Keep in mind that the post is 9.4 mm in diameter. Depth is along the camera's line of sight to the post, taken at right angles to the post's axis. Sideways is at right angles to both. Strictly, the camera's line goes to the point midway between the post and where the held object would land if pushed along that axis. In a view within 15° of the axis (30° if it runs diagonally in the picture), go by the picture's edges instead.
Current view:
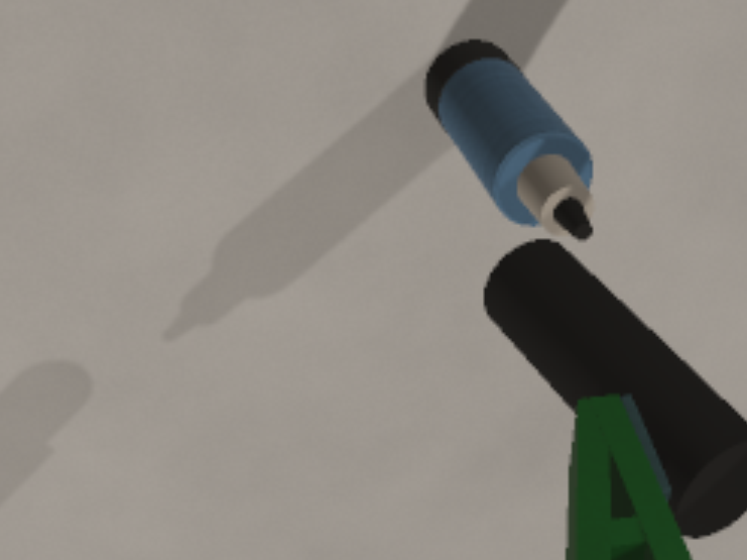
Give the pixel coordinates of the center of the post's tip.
(583, 232)
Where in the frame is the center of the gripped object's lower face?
(527, 282)
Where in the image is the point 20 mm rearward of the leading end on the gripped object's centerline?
(610, 368)
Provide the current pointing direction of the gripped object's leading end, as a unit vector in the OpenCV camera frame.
[-0.38, -0.48, 0.79]
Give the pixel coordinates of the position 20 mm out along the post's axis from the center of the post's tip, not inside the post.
(643, 313)
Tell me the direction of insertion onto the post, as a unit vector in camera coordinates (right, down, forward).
[-0.22, -0.51, 0.83]
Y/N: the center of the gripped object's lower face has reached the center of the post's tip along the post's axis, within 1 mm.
No
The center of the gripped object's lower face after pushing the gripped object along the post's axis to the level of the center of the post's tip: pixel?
(503, 246)
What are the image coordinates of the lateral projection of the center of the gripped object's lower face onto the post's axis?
(610, 267)
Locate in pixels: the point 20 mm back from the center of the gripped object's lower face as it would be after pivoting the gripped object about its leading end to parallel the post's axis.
(585, 375)
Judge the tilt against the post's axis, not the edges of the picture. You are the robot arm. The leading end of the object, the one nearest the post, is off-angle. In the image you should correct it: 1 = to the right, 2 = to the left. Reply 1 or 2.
1
